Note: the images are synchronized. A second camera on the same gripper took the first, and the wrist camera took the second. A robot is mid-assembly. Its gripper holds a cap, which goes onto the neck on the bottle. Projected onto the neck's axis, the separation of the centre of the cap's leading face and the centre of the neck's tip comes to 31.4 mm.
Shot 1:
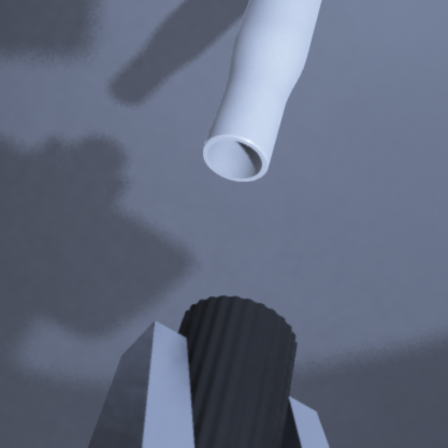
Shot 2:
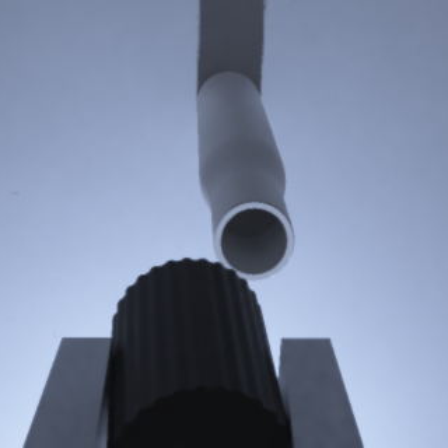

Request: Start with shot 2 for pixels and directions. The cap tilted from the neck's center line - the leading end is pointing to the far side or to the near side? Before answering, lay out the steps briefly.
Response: Leading end at (187, 327)
20 mm back along its center line: (197, 436)
If it were straight, that would be at (187, 413)
The difference has a component of 25.1 px to the far side
At about 9.0 px/mm, that's 25.1 / 9.0 = 2.8 mm
Its back end leans asin(2.8 / 20) = 8° that way, so its leading end points to the near side
So: Near side

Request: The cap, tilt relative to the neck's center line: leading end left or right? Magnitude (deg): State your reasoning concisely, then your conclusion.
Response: Leading end at (187, 327)
20 mm back along its center line: (197, 436)
If it were straight, that would be at (187, 413)
The difference has a component of 8.4 px right
At about 9.16 px/mm, that's 8.4 / 9.16 = 0.9 mm
Its back end leans asin(0.9 / 20) = 3° that way, so its leading end points left
So: Left, 3 degrees

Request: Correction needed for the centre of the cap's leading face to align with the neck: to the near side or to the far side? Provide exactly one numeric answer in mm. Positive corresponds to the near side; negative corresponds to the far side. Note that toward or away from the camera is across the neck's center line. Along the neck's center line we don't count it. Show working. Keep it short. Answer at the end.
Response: Shot 2: leading end at (187, 327), neck at (254, 241)
Shot 1: leading end at (238, 335), neck at (234, 159)
Let g be the gap along the axis, d the offset away from shot 2's camera, and s the offset to the right in shot 2
s ≈ -10.8 mm
In shot 2 it looks 8.8 mm out along the axis: 0.36 g + 0.93 d + 0.09 s = 8.8
In shot 1 it looks 27.5 mm out along the axis: 0.78 g - 0.6 d - 0.19 s = 27.5
Solving: g = 31.4 mm, d = -1.6 mm
So: -1.6
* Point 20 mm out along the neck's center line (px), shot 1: (207, 245)
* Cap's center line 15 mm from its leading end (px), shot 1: (218, 421)
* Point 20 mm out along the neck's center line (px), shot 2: (263, 293)
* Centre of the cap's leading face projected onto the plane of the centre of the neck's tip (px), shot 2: (188, 238)
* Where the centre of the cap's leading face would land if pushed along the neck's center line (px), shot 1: (275, 189)
